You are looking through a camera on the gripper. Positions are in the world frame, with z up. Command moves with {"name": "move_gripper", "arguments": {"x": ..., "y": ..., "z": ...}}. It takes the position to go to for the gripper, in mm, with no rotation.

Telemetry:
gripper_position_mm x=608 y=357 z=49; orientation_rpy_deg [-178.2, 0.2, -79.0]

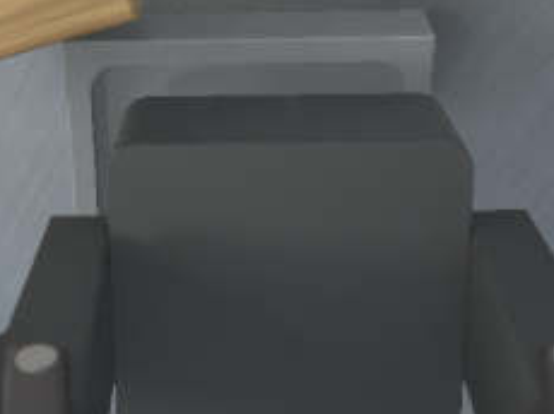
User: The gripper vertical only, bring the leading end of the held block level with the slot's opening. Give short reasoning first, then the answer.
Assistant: Now at x=608 y=357 z=49
Move by x=0 y=0 z=-11
x: 608 + 0 = 608
y: 357 + 0 = 357
z: 49 - 11 = 38
So: {"name": "move_gripper", "arguments": {"x": 608, "y": 357, "z": 38}}
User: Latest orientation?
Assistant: [-178.2, 0.2, -79.0]
